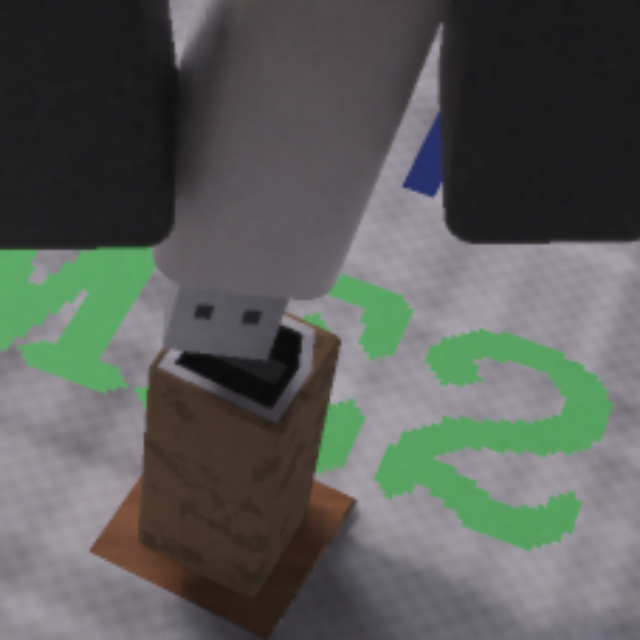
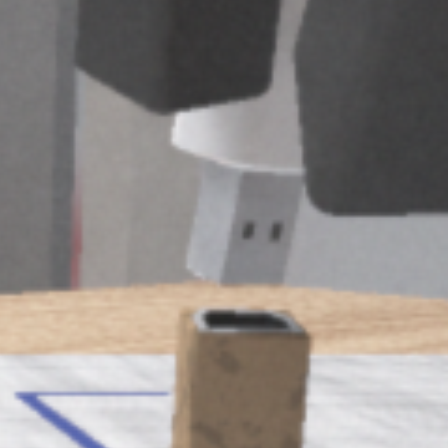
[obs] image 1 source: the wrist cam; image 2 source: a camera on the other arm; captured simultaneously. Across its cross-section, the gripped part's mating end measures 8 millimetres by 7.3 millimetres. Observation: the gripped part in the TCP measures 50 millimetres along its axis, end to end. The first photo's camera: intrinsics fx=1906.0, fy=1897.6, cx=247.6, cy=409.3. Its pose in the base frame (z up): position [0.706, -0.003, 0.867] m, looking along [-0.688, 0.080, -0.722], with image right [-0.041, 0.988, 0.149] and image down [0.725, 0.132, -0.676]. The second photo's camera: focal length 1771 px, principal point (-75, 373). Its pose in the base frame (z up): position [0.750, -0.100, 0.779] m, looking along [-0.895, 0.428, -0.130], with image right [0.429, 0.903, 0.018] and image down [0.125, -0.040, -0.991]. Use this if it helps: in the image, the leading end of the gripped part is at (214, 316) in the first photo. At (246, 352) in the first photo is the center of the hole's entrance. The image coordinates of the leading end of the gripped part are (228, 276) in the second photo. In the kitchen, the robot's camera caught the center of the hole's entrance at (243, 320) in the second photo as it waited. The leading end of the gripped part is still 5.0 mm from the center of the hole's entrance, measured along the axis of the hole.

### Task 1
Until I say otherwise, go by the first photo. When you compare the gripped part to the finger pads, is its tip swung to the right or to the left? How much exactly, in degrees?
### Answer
13 degrees left
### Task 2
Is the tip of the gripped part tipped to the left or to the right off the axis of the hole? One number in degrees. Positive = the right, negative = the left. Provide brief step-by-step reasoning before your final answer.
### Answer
Tip at (214, 316)
30 mm back along its center line: (298, 54)
If it were straight, that would be at (246, 25)
The difference has a component of 54.6 px to the right
At about 15.74 px/mm, that's 54.6 / 15.74 = 3.5 mm
Its rear end leans asin(3.5 / 30) = 7° that way, so its tip points to the left
Final answer: -7
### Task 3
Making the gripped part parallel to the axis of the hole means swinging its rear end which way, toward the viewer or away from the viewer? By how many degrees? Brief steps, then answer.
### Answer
Tip at (214, 316)
30 mm back along its center line: (298, 54)
If it were straight, that would be at (246, 25)
The difference has a component of 19.3 px toward the viewer
At about 10.9 px/mm, that's 19.3 / 10.9 = 1.8 mm
Its rear end leans asin(1.8 / 30) = 3° that way, so its tip points away from the viewer
Final answer: 3 degrees away
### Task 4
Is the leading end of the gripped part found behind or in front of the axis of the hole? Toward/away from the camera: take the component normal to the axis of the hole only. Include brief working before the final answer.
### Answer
The first photo: tip at (214, 316), hole at (246, 352)
The second photo: tip at (228, 276), hole at (243, 320)
Let g be the gap along the axis, d the offset away from the first photo's camera, and s the offset to the right in the first photo
s ≈ -2.8 mm
In the first photo it looks 2.4 mm out along the axis: 0.61 g + 0.79 d + 0.01 s = 2.4
In the second photo it looks 4.3 mm out along the axis: 0.97 g + 0.2 d + 0.13 s = 4.3
Solving: g = 5.0 mm, d = -0.8 mm
Final answer: in front
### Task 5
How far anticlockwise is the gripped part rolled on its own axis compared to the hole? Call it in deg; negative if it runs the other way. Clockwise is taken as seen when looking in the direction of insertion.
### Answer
28
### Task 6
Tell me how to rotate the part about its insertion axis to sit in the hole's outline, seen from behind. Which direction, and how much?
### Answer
Clockwise, 28 degrees
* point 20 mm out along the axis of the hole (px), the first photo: (269, 181)
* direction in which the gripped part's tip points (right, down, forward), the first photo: [-0.19, 0.51, 0.84]
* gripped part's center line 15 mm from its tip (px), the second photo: (258, 130)
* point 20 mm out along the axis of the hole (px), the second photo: (257, 126)
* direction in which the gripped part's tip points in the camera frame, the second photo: [-0.15, 0.95, 0.28]
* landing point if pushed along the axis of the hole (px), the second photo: (225, 324)
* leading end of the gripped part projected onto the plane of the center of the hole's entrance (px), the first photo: (210, 355)
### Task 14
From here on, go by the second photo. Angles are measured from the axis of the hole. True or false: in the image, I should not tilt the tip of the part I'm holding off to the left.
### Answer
True
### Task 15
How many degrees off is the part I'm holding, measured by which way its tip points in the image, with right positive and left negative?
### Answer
-7°
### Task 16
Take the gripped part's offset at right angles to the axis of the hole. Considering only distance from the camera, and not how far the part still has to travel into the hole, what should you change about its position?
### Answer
Move it farther from the camera
